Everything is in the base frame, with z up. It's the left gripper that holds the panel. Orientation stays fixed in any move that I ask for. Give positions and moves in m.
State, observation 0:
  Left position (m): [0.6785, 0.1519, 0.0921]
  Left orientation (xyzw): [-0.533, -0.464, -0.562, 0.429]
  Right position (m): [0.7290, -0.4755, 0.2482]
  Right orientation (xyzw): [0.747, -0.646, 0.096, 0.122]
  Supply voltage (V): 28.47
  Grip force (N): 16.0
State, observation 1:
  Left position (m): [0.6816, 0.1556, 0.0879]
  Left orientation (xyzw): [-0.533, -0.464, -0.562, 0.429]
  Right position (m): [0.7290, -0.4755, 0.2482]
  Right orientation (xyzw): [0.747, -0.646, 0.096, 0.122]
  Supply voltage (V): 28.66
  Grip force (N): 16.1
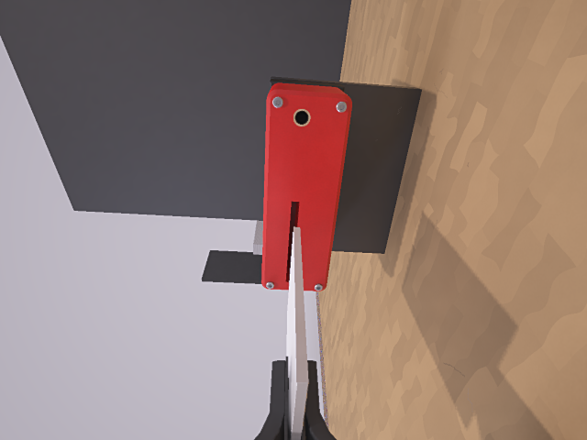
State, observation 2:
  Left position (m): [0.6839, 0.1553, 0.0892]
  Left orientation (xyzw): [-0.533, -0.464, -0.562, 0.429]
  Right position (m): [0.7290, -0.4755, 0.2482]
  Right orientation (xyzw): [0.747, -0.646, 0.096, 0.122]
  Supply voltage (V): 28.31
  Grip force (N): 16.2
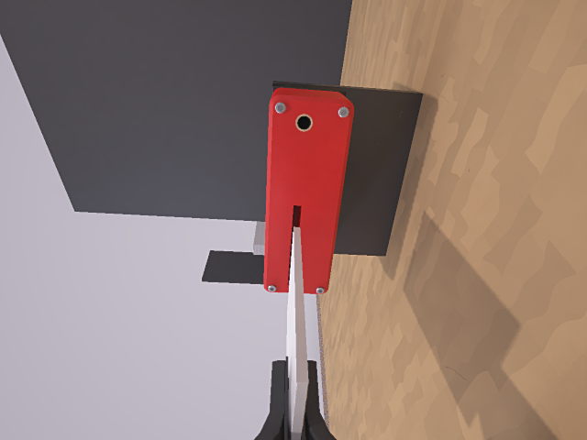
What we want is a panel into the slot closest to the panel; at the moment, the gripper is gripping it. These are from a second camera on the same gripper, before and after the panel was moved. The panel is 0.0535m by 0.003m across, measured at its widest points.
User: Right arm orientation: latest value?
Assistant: [0.747, -0.646, 0.096, 0.122]
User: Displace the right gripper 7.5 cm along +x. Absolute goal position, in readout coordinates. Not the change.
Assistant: [0.8040, -0.4755, 0.2482]
